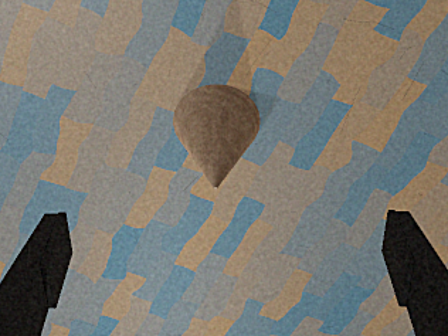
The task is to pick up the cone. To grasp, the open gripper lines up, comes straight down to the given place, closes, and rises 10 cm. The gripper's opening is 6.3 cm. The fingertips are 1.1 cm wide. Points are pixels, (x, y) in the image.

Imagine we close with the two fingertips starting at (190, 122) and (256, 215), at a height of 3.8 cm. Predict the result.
It's held firmly, and lifts cleanly.
